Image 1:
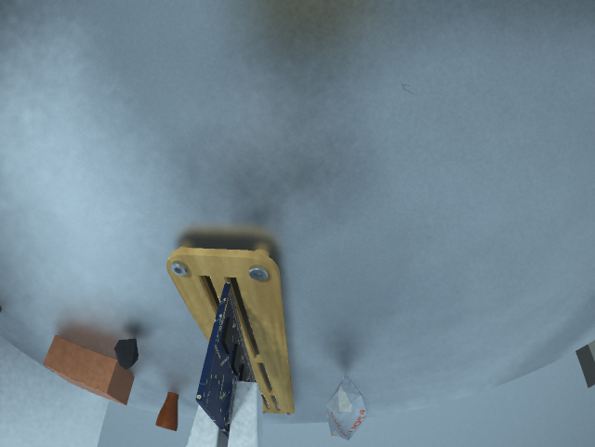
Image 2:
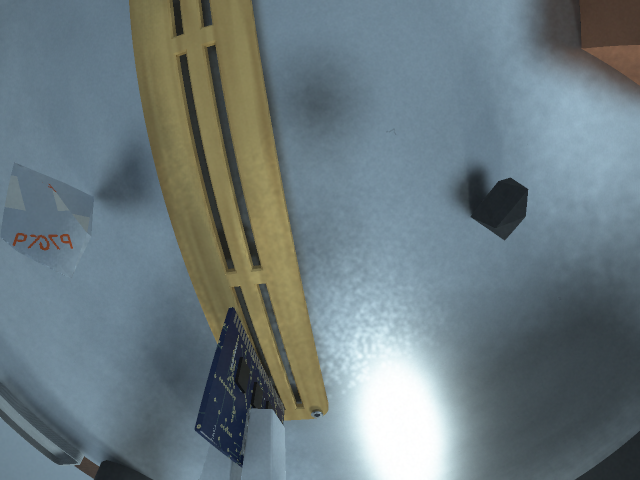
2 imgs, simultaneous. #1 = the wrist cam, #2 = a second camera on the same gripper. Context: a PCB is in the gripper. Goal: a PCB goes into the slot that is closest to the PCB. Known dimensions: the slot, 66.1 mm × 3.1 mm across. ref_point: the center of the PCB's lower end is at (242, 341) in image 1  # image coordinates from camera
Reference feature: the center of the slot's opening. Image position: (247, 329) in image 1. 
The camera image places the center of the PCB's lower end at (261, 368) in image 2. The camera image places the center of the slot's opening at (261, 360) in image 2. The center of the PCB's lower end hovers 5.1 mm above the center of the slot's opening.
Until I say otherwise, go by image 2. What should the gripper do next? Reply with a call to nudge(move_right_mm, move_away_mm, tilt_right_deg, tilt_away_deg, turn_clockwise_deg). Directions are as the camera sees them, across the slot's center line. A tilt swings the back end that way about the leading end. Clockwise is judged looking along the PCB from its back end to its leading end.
nudge(-0.8, 1.2, -2, -9, 0)
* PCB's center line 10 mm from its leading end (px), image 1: (239, 363)
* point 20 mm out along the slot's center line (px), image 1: (240, 377)
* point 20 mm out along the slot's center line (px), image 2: (253, 402)
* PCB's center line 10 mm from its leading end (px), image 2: (258, 392)
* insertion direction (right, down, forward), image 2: [-0.01, -0.40, 0.91]
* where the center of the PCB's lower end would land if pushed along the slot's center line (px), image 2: (263, 358)
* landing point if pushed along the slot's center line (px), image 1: (244, 329)
